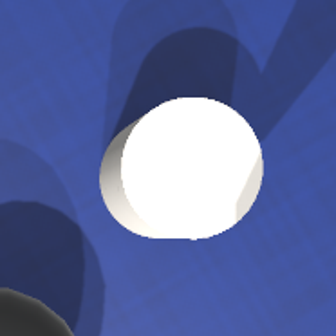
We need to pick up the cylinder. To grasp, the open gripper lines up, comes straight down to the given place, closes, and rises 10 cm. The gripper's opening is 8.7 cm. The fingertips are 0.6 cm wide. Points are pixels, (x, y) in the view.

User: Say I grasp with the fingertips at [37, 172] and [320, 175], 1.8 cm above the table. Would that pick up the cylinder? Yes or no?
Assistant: Yes
